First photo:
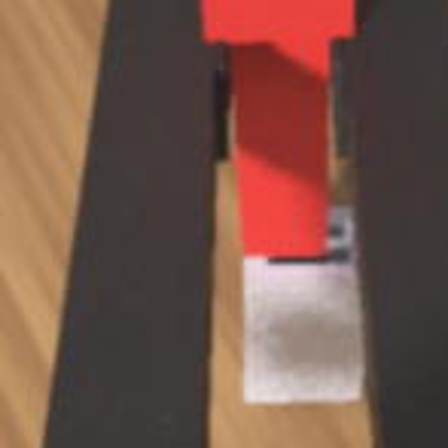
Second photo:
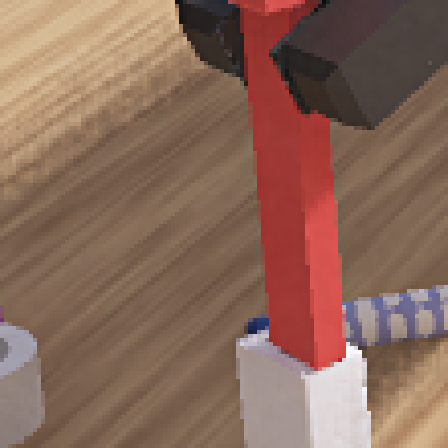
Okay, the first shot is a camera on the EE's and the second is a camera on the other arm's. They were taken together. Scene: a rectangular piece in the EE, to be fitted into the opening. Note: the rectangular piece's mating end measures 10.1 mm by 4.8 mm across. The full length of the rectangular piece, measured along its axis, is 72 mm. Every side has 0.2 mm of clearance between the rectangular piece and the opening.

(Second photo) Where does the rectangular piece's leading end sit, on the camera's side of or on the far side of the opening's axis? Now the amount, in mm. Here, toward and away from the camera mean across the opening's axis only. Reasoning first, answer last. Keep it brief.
The second photo: tip at [308, 352], opening at [298, 346]
The first photo: tip at [284, 239], opening at [309, 244]
Let g be the gap along the axis, d the offset away from the second photo's camera, and s the offset to the right in the second photo
s ≈ 1.2 mm
In the second photo it looks -0.9 mm out along the axis: 0.91 g + 0.42 d = -0.9
In the first photo it looks -3.0 mm across the axis (right is positive): 0.87 d - 0.49 s = -3.0
Solving: g = 0.3 mm, d = -2.8 mm
Final answer: camera's side, 2.8 mm
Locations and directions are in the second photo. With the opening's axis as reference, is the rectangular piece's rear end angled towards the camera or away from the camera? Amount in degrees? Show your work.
Tip at [308, 352]
30 mm back along its center line: [291, 138]
If it were straight, that would be at [289, 135]
The difference has a component of 3.2 px towards the camera
At about 2.82 px/mm, that's 3.2 / 2.82 = 1.1 mm
Its rear end leans asin(1.1 / 30) = 2° that way, so its tip points away from the camera
Final answer: towards, 2°
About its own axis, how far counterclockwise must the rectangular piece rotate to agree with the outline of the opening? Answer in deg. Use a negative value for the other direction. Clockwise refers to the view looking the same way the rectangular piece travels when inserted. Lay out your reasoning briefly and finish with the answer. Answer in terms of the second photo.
Across its tip, its midline runs from [293, 358] to [322, 346]
Matched to the opening, that would run from [293, 358] to [322, 346]
So it's rolled about 0°
Final answer: 0
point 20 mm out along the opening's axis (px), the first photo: [315, 156]
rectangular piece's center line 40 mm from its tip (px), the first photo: [279, 43]
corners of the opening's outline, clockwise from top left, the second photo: [259, 341], [290, 328], [338, 352], [306, 365]
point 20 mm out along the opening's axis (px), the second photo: [286, 204]
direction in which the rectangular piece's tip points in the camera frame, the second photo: [0.06, 0.93, 0.37]
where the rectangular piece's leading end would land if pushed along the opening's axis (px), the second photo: [308, 355]
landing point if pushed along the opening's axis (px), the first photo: [284, 240]
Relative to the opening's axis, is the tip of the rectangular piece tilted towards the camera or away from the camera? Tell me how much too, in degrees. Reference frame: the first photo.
towards, 1°
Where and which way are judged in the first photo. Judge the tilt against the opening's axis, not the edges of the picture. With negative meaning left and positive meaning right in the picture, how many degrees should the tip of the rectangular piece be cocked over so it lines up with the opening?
-2°
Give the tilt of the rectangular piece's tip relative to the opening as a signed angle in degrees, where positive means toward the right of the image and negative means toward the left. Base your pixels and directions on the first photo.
+2°
